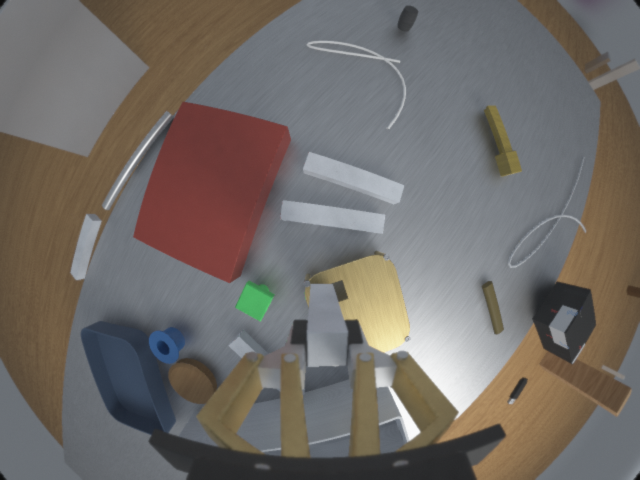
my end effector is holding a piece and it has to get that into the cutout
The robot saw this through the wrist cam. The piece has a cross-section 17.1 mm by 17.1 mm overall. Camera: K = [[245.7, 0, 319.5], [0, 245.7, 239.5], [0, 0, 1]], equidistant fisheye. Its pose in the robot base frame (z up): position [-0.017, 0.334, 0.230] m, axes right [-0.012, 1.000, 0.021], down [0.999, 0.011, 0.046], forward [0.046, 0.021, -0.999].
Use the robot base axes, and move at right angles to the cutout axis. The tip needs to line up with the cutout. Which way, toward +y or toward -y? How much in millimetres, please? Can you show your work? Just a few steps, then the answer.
Move to the right ≈ 11.3 mm, along [-0.22, 0.98, 0.00]
Move away from the viewer ≈ 3.8 mm, along [0.98, 0.22, 0.00]
y: 11.3 × 0.98 + 3.8 × 0.22 = 11.9 mm
So: +y, 11.9 mm
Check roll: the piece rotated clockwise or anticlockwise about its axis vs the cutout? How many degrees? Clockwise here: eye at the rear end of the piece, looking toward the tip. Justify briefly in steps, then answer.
Across its tip, its midline runs from [310, 294] to [332, 294]
Matched to the cutout, that would run from [311, 297] to [331, 290]
So it's rolled about 18° clockwise
So: clockwise, 18°
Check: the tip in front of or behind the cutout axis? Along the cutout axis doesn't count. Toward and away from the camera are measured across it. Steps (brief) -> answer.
Tip at [321, 294], cutout at [335, 292]
Gap along the axis ≈ 9.8 mm
Pushed straight in, it lands at [321, 291]
Its miss has a component of 4.5 px toward the viewer
Scale that way ≈ 1.16 px/mm
Offset = 4.5 / 1.16 = 3.9 mm
So: in front
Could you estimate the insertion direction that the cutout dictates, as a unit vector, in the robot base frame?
[0.00, 0.00, -1.00]
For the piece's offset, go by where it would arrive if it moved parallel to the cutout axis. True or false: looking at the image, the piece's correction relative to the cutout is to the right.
True
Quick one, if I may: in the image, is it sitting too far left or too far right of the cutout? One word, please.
left
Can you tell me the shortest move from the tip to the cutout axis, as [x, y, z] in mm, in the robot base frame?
[1.3, 11.9, 0.0]
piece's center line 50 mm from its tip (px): [323, 316]
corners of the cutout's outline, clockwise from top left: [322, 286], [342, 279], [348, 298], [328, 305]
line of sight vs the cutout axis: 16°
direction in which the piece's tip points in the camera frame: [-0.02, -0.05, 1.00]
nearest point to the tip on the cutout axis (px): [336, 295]
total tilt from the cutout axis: 0°
